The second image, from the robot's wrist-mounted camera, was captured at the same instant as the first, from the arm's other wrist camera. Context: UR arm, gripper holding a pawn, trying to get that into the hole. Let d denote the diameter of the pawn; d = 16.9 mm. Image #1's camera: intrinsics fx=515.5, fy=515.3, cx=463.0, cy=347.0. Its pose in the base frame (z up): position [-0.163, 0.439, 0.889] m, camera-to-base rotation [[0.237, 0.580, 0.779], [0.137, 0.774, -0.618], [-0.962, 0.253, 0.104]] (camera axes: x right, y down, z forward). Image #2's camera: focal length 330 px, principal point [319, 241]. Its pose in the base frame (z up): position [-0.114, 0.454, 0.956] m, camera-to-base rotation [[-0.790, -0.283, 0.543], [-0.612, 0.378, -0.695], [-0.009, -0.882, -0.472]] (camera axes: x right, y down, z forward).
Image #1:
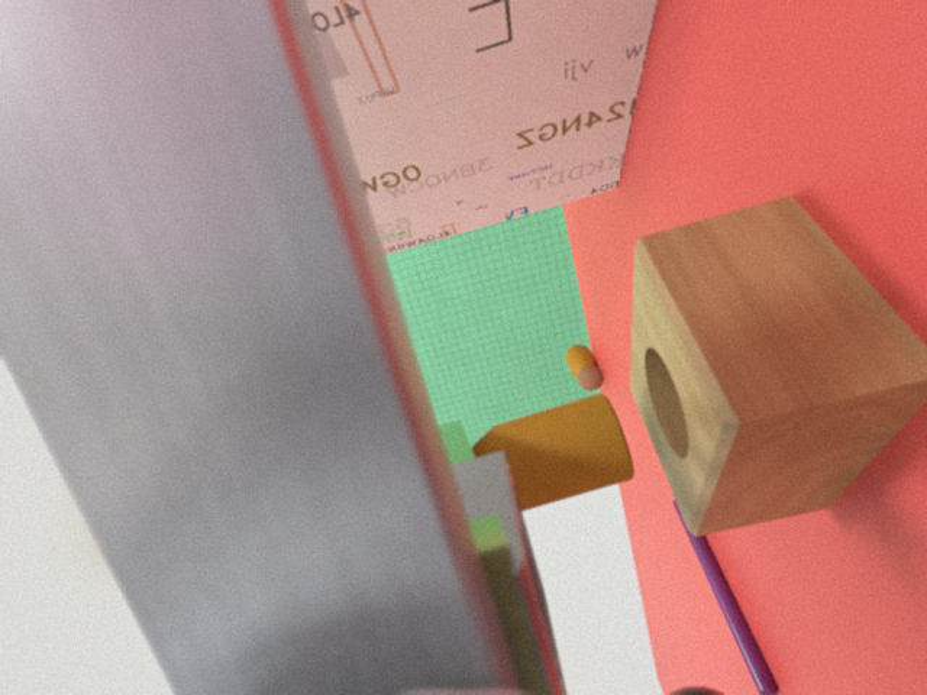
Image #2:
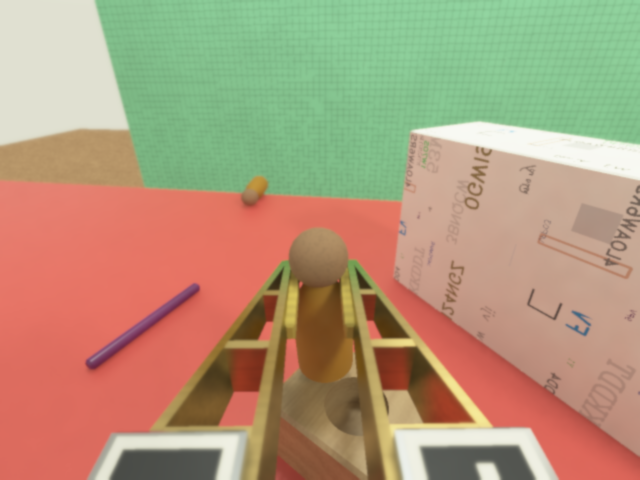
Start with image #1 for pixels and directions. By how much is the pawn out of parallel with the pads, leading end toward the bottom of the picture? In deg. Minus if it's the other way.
-3
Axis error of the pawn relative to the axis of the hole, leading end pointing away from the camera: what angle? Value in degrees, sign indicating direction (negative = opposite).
+1
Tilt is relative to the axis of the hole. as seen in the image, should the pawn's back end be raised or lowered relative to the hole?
it should be raised.
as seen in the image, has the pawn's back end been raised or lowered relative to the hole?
it's been lowered.
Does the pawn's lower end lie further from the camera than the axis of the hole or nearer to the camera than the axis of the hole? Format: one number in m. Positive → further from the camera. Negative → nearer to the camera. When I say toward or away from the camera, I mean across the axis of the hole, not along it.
+0.013
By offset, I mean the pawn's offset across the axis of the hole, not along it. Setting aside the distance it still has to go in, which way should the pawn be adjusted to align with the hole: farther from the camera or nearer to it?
Nearer
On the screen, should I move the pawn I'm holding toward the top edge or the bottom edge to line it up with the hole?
top
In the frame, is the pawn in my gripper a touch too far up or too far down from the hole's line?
down
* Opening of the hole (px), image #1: [664, 402]
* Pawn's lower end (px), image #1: [617, 434]
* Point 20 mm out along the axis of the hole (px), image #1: [546, 430]
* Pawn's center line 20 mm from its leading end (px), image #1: [516, 465]
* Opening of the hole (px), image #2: [356, 404]
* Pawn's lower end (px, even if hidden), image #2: [325, 360]
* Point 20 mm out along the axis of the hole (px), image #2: [359, 354]
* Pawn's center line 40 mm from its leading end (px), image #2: [317, 250]
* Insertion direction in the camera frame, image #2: [0.01, 0.88, 0.47]
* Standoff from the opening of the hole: 0.007 m
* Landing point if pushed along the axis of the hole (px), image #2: [325, 376]
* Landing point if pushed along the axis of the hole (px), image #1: [655, 426]
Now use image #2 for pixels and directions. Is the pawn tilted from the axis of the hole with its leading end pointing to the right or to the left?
Right
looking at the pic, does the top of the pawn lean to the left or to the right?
left
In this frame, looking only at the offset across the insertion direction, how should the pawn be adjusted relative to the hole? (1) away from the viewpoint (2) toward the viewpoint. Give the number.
2
